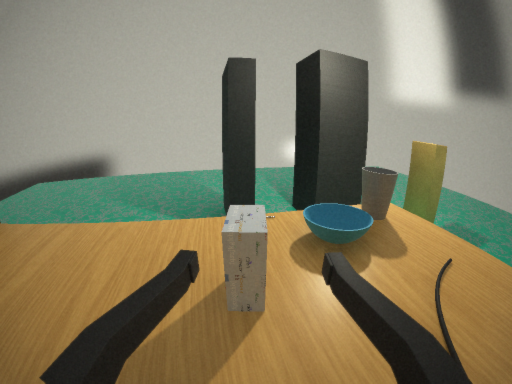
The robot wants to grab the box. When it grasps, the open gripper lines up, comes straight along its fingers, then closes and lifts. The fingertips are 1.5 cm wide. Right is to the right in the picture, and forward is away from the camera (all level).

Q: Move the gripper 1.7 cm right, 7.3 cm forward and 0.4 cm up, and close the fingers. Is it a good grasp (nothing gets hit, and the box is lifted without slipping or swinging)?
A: No
